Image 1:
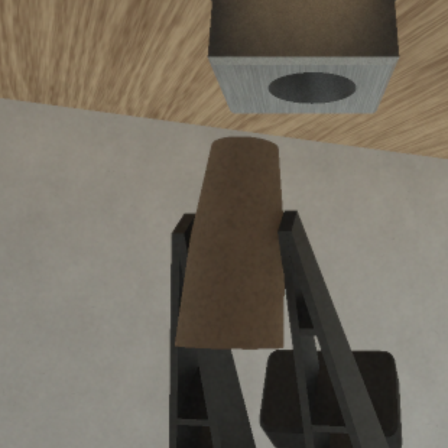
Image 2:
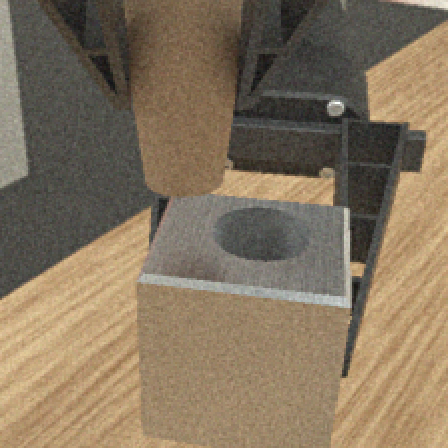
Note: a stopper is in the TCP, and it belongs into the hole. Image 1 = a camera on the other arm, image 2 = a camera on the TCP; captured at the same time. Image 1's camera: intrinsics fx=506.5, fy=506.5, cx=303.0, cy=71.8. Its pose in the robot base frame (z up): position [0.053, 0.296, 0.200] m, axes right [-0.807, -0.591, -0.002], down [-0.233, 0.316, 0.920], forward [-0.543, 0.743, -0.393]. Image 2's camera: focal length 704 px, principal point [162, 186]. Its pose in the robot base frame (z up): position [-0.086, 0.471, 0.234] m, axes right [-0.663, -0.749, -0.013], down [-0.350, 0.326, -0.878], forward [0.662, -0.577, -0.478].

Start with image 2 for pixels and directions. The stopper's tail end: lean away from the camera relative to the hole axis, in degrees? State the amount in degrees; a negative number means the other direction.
4
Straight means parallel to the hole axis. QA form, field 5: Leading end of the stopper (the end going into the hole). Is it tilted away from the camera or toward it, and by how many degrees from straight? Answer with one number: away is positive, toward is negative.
-4°
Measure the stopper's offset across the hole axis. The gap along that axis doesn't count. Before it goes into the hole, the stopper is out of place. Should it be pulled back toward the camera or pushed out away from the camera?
Pushed out
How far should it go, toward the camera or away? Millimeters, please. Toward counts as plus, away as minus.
-1.8 mm
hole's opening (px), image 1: [312, 89]
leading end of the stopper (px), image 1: [245, 147]
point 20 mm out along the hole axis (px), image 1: [312, 179]
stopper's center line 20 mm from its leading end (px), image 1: [237, 242]
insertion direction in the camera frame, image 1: [0.00, -0.92, 0.39]
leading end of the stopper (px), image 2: [184, 180]
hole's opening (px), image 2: [261, 232]
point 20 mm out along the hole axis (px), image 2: [267, 141]
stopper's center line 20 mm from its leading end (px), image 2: [183, 77]
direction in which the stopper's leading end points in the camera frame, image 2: [0.02, 0.90, 0.43]
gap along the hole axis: 12.3 mm
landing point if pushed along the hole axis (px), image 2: [184, 234]
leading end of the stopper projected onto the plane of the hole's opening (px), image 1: [247, 94]
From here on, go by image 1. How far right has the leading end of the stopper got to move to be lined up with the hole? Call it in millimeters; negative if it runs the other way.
14.6
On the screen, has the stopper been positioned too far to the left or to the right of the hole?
It has been positioned too far to the left.
